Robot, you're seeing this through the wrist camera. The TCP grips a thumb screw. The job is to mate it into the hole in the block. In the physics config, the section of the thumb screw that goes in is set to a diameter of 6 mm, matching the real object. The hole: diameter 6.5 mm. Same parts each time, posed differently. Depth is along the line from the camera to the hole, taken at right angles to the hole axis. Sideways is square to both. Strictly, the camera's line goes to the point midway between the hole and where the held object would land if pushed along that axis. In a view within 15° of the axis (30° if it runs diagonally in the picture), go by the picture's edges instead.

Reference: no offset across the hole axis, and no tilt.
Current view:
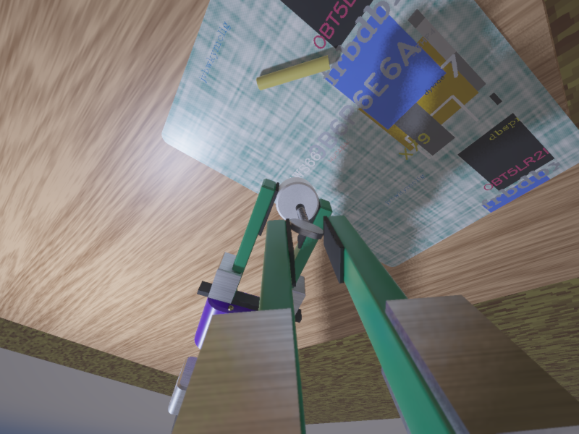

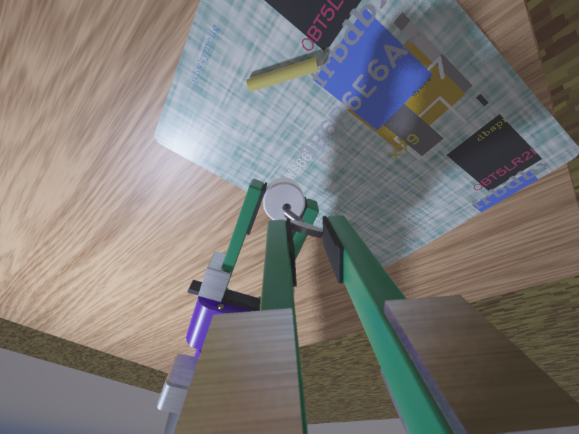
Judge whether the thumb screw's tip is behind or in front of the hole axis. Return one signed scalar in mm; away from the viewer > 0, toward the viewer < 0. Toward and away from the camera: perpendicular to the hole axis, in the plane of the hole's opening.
0.2

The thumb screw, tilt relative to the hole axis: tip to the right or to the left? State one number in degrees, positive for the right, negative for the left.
-17

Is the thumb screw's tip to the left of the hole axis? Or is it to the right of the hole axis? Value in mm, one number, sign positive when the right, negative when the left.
-0.1
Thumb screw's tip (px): (287, 213)

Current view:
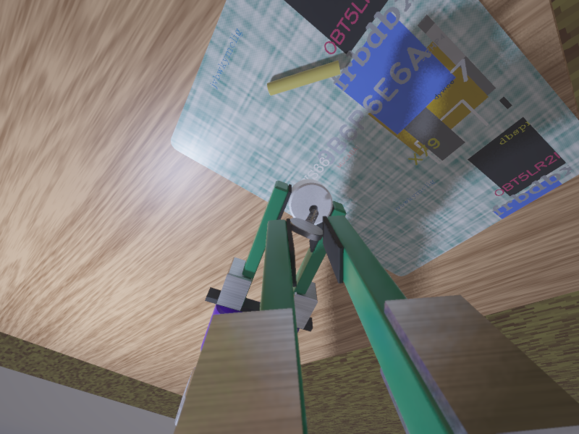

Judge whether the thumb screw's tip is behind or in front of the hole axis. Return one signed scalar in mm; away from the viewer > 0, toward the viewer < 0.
1.3

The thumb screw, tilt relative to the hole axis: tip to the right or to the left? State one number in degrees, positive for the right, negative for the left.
15

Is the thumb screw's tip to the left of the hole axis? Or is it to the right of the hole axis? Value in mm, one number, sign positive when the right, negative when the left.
-0.7
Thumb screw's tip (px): (314, 213)

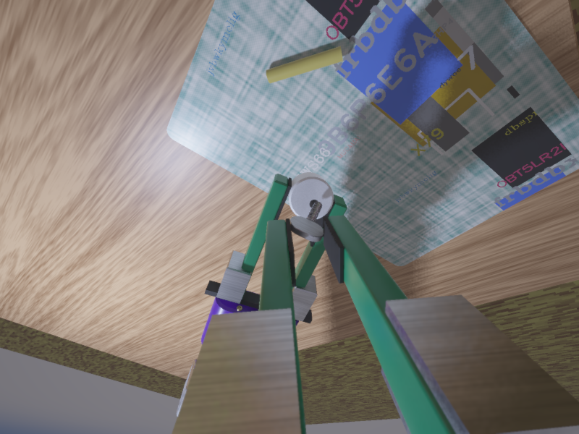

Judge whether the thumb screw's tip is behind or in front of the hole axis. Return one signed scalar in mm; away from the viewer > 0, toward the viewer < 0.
1.0

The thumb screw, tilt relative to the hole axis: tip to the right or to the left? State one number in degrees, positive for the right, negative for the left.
22

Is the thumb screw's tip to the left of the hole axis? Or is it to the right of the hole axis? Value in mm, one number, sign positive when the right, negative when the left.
2.0
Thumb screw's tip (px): (318, 205)

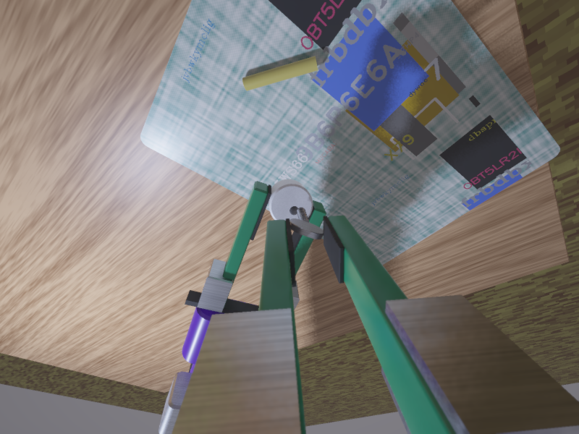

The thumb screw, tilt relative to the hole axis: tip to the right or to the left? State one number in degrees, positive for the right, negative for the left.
5

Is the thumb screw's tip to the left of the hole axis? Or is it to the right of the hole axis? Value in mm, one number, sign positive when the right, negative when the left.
3.9
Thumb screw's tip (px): (301, 211)

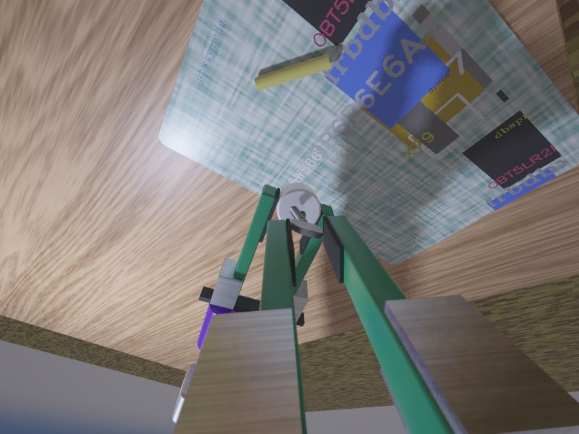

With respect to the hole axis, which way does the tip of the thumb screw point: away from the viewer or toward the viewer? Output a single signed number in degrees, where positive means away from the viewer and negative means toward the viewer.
-3

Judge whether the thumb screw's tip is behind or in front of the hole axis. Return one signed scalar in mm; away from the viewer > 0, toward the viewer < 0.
-6.0

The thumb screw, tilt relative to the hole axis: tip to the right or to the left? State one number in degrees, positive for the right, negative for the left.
-9

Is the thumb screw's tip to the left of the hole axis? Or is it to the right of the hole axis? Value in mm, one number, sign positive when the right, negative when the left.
-4.6
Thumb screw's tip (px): (293, 209)
